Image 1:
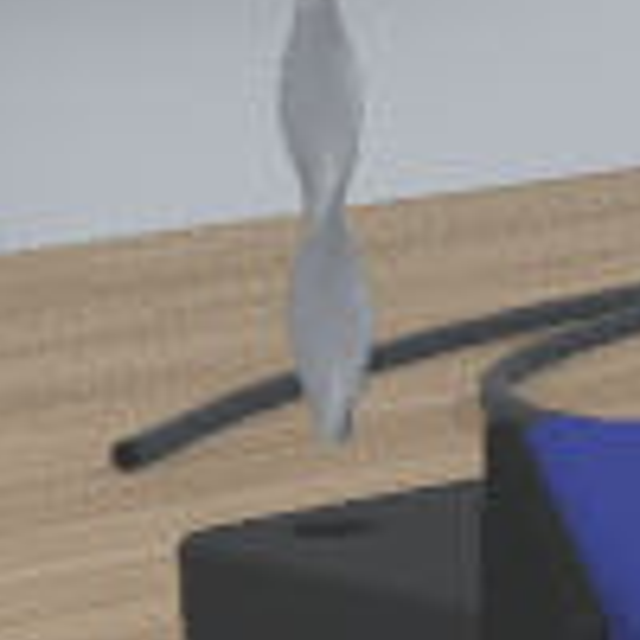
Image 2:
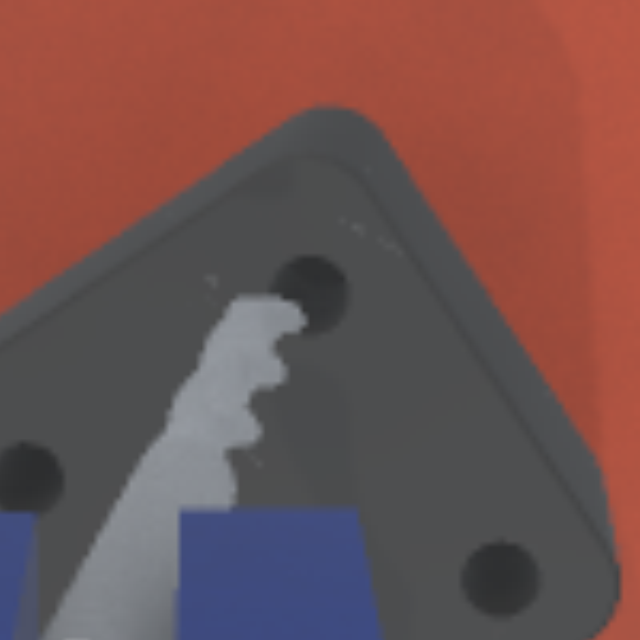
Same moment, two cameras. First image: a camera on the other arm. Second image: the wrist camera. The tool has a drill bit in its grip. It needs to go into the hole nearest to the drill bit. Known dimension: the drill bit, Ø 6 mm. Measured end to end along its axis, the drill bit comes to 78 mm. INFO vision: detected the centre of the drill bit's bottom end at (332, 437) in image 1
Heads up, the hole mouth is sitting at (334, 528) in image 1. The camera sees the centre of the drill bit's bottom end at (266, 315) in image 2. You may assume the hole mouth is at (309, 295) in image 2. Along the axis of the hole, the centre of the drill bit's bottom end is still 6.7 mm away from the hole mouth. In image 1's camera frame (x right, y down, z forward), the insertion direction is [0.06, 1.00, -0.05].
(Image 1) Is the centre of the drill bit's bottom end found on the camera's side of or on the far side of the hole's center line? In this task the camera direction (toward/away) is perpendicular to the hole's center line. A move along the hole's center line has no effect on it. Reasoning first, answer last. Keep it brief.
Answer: Image 1: leading end at (332, 437), hole at (334, 528)
Image 2: leading end at (266, 315), hole at (309, 295)
Let g be the gap along the axis, d the offset away from image 1's camera, and s the offset to the right in image 1
s ≈ 0.2 mm
In image 1 it looks 6.1 mm out along the axis: 0.98 g + 0.18 d = 6.1
In image 2 it looks -2.6 mm across the axis (right is positive): 0.96 d + 0.27 s = -2.6
Solving: g = 6.7 mm, d = -2.8 mm
Answer: Camera's side
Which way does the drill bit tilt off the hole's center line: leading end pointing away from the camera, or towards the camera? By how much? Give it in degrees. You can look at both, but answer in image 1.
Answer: 2° away
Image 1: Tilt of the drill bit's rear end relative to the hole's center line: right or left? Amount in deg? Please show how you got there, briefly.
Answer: Leading end at (332, 437)
20 mm back along its center line: (321, 147)
If it were straight, that would be at (315, 147)
The difference has a component of 6.8 px right
At about 14.44 px/mm, that's 6.8 / 14.44 = 0.5 mm
Its rear end leans asin(0.5 / 20) = 1° that way, so its leading end points left
Answer: 1° right
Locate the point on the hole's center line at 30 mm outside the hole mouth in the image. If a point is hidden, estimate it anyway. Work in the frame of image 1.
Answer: (308, 97)
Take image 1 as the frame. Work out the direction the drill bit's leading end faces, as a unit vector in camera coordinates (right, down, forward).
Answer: [0.04, 1.00, -0.02]
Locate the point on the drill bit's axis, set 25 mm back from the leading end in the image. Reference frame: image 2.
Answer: (225, 402)
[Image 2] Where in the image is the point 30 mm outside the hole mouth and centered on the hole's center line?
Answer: (279, 386)
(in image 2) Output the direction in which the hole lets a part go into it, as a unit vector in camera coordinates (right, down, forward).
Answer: [0.12, -0.31, 0.94]
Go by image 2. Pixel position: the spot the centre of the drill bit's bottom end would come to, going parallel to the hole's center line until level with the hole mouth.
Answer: (273, 297)
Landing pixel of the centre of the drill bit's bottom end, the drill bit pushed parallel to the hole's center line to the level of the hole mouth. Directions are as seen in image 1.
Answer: (338, 535)
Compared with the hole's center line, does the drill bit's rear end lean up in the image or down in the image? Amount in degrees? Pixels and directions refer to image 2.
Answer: 1° down
